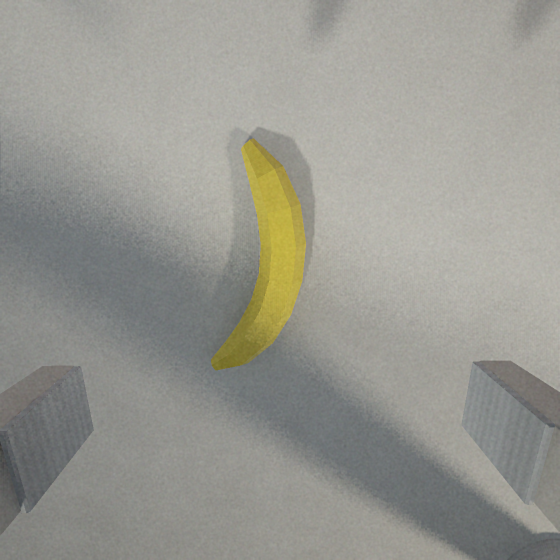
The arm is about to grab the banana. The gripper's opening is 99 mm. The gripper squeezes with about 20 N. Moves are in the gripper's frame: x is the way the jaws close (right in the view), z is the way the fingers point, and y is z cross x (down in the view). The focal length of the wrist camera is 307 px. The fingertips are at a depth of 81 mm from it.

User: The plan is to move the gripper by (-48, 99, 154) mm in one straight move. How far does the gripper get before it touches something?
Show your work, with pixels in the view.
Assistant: Path of the gripper's tip: (278, 396) to (220, 383)
Height above the table: 143 mm to -11 mm
After 176 mm, a finger hits the table at (284, 372).
Answer: About 176 mm

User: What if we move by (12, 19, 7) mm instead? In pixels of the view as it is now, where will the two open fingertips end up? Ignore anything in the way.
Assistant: (154, 435) and (482, 431)

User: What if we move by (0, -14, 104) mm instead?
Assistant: (190, 262) and (362, 261)

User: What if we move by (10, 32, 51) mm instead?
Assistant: (190, 386) and (409, 384)

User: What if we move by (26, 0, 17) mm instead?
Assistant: (204, 362) and (515, 358)

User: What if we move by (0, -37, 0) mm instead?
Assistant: (60, 258) and (490, 254)
